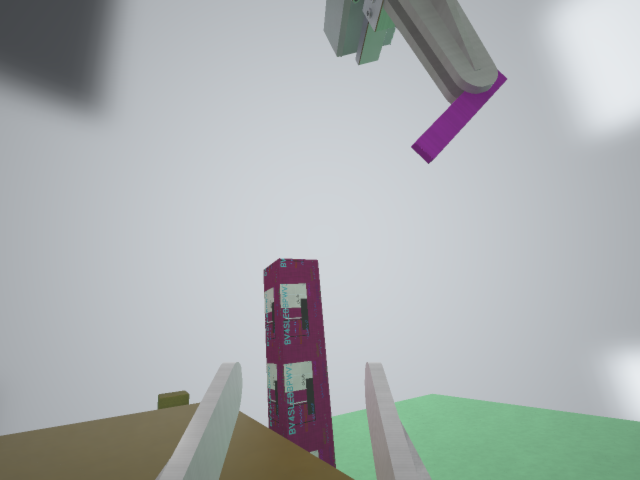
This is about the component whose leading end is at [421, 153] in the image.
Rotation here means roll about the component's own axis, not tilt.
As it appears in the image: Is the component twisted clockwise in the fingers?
Yes
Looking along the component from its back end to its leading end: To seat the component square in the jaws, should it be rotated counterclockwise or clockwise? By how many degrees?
8 deg clockwise
